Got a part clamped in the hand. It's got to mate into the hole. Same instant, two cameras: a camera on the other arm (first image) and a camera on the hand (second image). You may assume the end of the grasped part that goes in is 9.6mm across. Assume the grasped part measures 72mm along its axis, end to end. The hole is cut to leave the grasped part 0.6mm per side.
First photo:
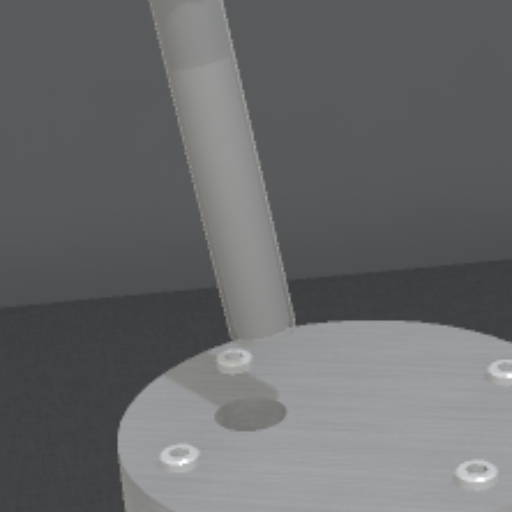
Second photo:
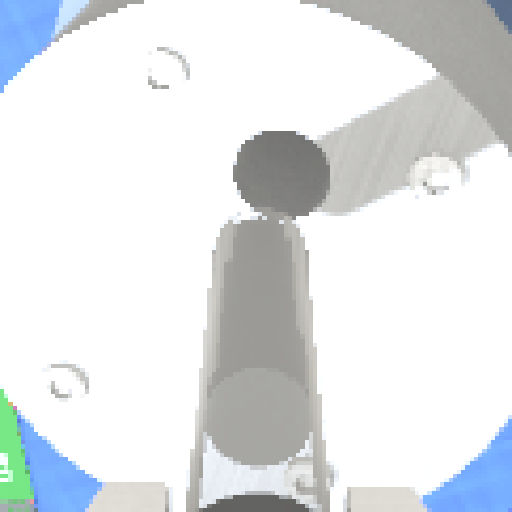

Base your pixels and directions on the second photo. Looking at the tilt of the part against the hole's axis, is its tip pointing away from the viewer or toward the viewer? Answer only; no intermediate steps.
away
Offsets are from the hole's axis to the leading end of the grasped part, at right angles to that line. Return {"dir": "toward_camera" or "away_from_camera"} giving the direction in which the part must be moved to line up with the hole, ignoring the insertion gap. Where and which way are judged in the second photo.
{"dir": "toward_camera"}
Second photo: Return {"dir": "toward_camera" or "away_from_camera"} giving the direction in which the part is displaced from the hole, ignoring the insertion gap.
{"dir": "away_from_camera"}
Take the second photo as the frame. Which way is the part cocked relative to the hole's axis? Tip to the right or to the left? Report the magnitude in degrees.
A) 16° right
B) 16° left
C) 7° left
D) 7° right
C
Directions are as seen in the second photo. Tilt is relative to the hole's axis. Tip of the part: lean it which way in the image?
Right
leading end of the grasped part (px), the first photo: [264, 336]
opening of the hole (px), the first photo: [250, 414]
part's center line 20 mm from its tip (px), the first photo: [233, 202]
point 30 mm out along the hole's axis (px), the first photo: [234, 223]
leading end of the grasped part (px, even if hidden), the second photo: [260, 249]
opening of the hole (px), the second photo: [281, 174]
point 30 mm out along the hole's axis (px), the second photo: [226, 307]
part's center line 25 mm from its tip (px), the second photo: [259, 344]
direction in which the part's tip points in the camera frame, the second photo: [0.02, -0.28, 0.96]
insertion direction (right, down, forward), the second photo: [0.20, -0.41, 0.89]
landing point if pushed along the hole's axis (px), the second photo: [280, 199]
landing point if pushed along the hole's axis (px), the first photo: [270, 412]
